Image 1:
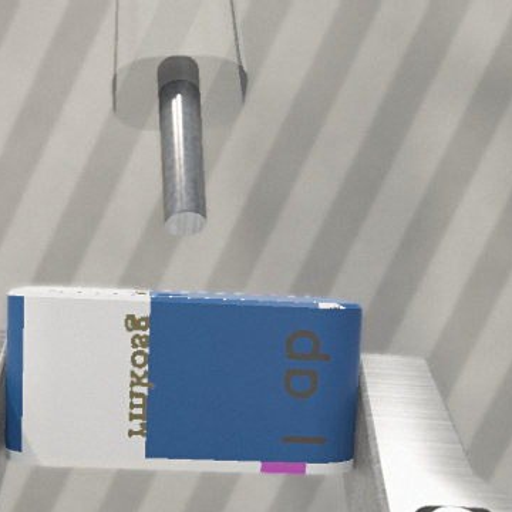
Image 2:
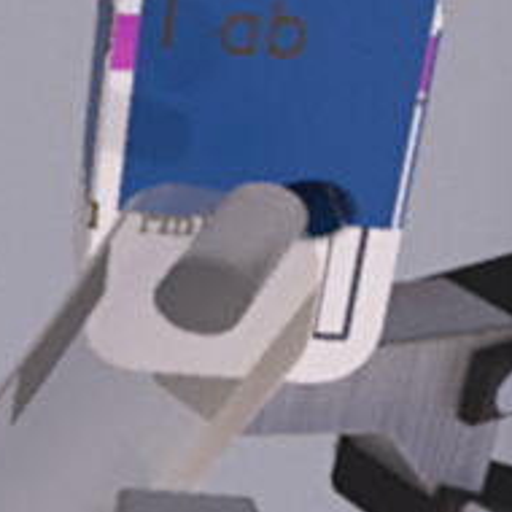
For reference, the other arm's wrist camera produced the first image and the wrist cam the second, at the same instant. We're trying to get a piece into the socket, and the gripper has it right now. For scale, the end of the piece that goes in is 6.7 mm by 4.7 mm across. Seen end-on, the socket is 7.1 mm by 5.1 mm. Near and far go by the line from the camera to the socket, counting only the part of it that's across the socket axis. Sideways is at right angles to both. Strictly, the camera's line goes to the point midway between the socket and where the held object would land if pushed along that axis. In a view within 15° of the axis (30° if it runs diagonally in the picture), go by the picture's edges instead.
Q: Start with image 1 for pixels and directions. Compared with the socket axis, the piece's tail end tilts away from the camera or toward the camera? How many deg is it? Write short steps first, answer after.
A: If it were straight, the piece would be seen about 92° from end-on
It's seen about 114° from end-on
Its tail end leans 114 - 92 = 22° away from the camera, so its tip points toward the camera
So: 22 degrees away
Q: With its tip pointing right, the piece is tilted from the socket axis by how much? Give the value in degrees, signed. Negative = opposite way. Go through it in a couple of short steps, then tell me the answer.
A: Tip at [185, 224]
20 mm back along its center line: [177, 57]
If it were straight, that would be at [193, 29]
The difference has a component of 14.5 px left
At about 9.27 px/mm, that's 14.5 / 9.27 = 1.6 mm
Its tail end leans asin(1.6 / 20) = 5° that way, so its tip points right
So: 5
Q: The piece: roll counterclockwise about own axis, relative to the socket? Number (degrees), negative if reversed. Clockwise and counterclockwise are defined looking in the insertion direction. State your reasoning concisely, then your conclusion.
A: Across its tip, its midline runs from [164, 225] to [207, 224]
Matched to the socket, that would run from [164, 225] to [207, 224]
So it's rolled about 0°
So: 0
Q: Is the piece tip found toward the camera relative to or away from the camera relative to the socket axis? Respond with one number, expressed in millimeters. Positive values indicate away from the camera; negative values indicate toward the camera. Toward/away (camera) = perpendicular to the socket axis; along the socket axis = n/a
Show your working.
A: Image 1: tip at [185, 224], socket at [160, 294]
Image 2: tip at [266, 210], socket at [310, 211]
Let g be the gap along the axis, d the offset away from image 1's camera, and s the offset to the right in image 1
s ≈ 2.4 mm
In image 1 it looks 7.5 mm out along the axis: 1.0 g + 0.03 d = 7.5
In image 2 it looks -3.0 mm across the axis (right is positive): -0.87 d + 0.49 s = -3.0
Solving: g = 7.4 mm, d = 4.8 mm
So: 4.8
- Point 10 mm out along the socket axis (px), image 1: [164, 196]
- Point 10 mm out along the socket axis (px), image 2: [326, 257]
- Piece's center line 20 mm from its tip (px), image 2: [190, 314]
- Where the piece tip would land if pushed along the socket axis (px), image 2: [256, 178]
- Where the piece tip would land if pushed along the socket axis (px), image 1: [182, 294]
